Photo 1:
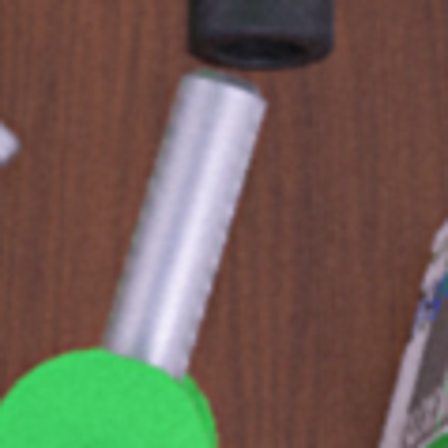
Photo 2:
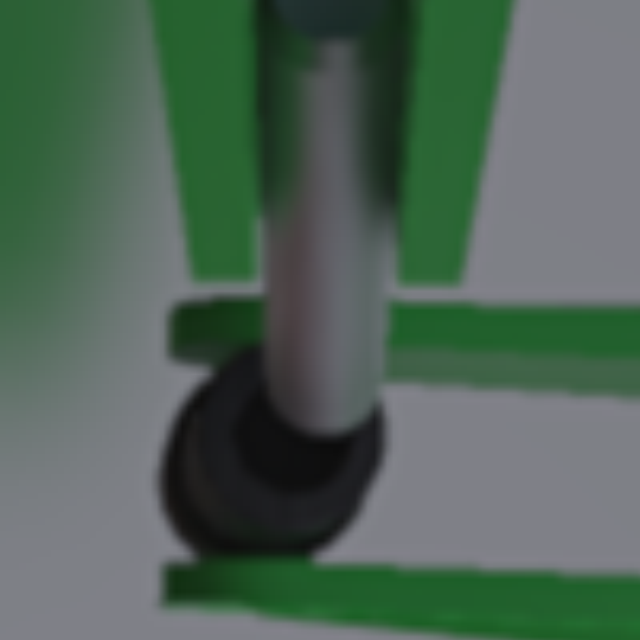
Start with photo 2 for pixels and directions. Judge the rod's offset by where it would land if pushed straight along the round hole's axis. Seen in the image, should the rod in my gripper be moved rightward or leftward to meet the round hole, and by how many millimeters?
Leftward, 2.0 mm
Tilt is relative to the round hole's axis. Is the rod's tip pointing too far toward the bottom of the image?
Yes
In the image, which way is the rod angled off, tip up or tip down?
Tip down
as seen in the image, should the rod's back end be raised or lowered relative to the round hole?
it should be lowered.
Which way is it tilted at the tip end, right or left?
right
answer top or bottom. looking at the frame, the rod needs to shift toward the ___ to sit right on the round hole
bottom
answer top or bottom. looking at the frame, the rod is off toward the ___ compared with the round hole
top
